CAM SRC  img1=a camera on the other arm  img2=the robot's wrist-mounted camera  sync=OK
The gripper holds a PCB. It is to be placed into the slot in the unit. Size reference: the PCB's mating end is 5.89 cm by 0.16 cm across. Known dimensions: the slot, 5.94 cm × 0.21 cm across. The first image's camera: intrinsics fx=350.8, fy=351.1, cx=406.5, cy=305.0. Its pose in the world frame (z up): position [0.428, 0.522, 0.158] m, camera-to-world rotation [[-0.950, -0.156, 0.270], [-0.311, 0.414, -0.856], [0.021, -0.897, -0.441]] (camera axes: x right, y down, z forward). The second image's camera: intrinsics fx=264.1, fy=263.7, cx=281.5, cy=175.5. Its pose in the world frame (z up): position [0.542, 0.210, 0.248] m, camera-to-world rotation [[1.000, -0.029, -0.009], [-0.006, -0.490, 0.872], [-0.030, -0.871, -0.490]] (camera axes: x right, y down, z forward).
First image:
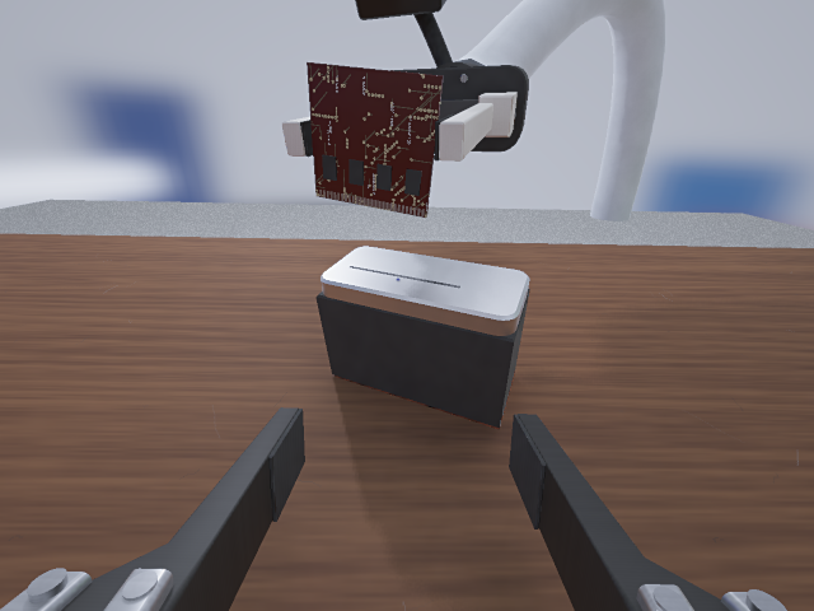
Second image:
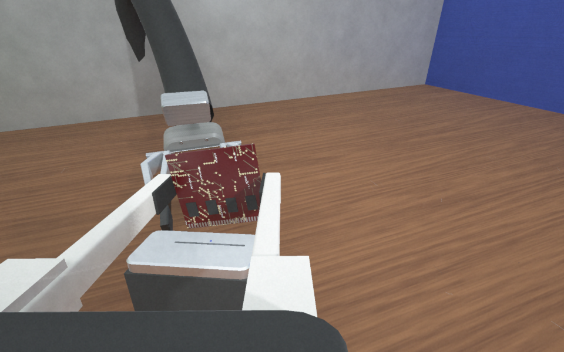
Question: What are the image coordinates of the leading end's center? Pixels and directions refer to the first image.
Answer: (369, 206)

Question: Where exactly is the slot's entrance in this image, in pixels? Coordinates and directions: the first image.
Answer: (401, 276)

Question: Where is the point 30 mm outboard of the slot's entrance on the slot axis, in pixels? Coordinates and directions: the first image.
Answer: (398, 216)

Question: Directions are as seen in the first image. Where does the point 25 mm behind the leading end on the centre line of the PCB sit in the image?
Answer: (370, 152)

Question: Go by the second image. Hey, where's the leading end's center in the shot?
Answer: (227, 223)

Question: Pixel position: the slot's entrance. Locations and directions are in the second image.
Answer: (209, 243)

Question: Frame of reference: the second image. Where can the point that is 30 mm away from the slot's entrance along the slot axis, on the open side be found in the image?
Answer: (204, 211)

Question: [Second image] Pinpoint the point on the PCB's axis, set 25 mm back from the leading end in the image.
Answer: (220, 193)

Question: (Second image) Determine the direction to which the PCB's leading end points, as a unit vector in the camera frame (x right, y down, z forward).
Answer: [0.13, 0.92, 0.37]

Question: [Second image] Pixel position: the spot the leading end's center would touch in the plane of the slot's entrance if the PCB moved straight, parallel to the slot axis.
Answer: (231, 255)

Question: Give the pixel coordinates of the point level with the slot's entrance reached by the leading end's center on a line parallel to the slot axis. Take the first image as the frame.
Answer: (374, 258)

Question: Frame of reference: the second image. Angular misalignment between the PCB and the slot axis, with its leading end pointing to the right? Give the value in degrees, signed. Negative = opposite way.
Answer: 7

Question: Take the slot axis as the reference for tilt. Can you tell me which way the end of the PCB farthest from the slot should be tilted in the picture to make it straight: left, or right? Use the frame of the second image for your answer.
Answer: Right

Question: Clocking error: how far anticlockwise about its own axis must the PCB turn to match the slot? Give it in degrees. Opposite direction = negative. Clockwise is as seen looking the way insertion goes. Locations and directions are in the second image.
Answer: -6

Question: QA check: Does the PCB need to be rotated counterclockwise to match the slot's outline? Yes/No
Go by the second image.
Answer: No

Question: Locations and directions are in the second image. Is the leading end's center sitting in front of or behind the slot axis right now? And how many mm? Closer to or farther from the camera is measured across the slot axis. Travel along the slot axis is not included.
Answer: in front, 20.6 mm

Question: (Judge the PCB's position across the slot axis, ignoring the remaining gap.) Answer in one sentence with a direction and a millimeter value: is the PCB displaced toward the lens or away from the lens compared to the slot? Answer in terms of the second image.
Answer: It is displaced 20.6 mm toward the lens.

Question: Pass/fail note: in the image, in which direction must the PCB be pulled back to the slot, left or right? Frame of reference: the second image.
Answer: Left

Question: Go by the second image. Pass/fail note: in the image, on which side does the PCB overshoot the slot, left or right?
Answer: Right

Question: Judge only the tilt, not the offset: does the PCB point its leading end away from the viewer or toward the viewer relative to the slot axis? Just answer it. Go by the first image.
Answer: away
